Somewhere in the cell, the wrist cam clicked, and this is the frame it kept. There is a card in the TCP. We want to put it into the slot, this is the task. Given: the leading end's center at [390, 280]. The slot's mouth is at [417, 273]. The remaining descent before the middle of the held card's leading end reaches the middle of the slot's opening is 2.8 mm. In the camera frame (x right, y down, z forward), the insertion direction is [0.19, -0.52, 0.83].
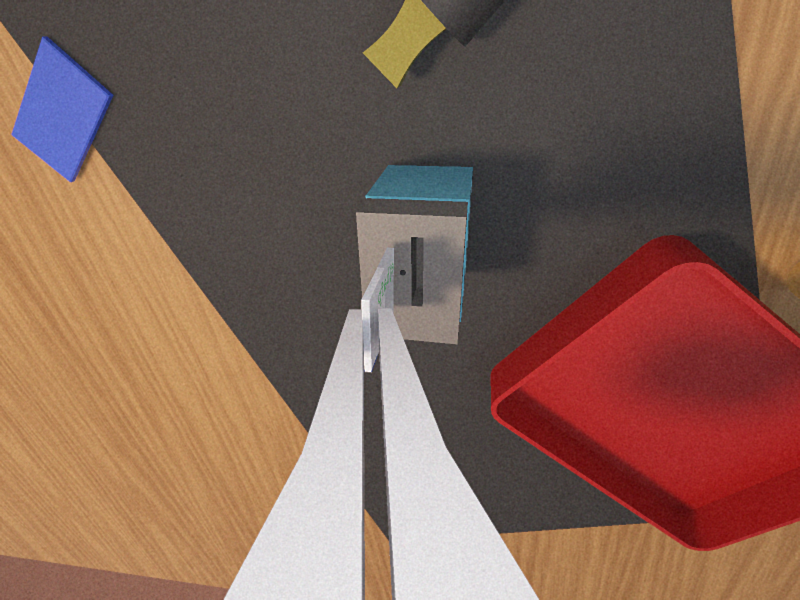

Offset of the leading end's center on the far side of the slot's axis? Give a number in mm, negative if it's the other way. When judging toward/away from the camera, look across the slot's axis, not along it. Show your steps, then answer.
Leading end at [390, 280], slot at [417, 273]
Gap along the axis ≈ 2.8 mm
Pushed straight in, it lands at [392, 276]
Its miss has a component of 10.9 px away from the camera
Scale that way ≈ 2.6 px/mm
Offset = 10.9 / 2.6 = 4.2 mm
Answer: 4.2
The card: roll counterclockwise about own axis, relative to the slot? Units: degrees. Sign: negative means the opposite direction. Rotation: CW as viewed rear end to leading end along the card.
-2
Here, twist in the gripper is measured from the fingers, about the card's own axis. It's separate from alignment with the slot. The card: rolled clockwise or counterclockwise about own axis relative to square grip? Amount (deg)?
0°
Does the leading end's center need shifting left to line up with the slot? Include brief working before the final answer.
Leading end at [390, 280], slot at [417, 273]
Gap along the axis ≈ 2.8 mm
Pushed straight in, it lands at [392, 276]
Its miss has a component of 22.6 px left
Scale that way ≈ 3.0 px/mm
Offset = 22.6 / 3.0 = 7.5 mm
Answer: no
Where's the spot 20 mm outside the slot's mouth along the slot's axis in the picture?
[407, 305]
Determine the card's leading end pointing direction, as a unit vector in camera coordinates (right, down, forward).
[0.20, -0.52, 0.83]
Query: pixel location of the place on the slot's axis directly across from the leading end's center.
[416, 277]
